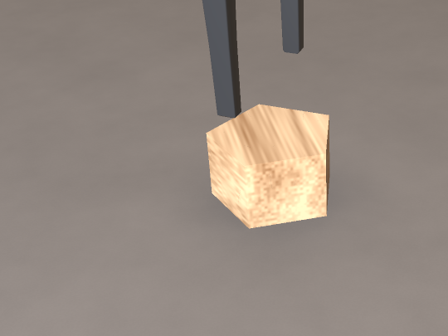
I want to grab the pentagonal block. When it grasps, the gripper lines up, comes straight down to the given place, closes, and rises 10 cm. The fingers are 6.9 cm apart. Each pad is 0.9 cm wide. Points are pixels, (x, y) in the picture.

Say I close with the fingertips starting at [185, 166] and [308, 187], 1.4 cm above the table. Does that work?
No
